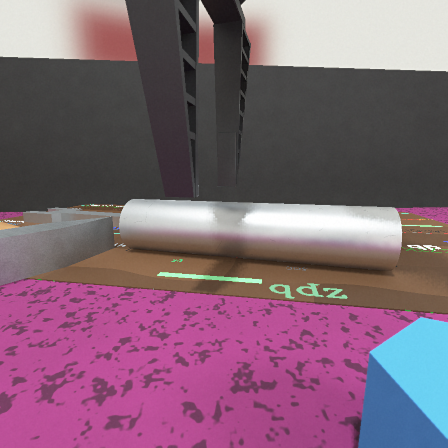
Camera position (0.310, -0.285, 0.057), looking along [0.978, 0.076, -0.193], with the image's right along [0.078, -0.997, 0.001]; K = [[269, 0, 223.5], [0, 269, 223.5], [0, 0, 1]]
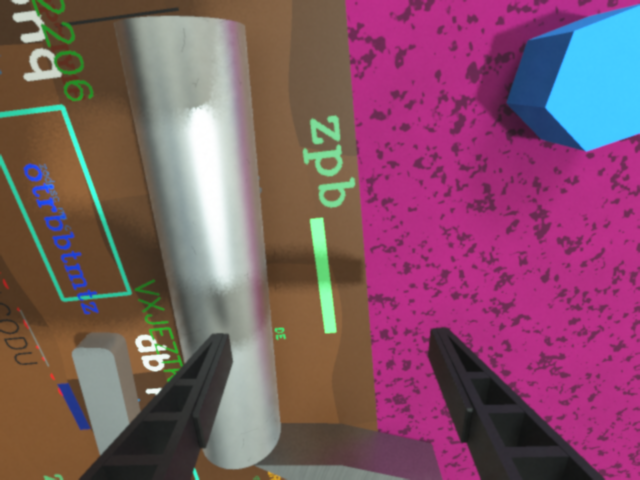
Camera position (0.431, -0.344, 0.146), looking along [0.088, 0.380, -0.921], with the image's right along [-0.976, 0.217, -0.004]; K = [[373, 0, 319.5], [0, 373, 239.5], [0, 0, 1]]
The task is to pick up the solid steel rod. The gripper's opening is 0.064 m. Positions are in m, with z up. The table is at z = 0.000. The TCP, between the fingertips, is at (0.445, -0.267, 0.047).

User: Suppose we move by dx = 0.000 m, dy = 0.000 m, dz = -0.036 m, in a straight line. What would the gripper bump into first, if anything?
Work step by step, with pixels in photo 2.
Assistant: Path of the gripper's tip: (329, 344) to (327, 287)
Height above the table: 0.047 m to 0.011 m
After 0.012 m, a finger hits the solid steel rod at (221, 313).
Answer: The solid steel rod
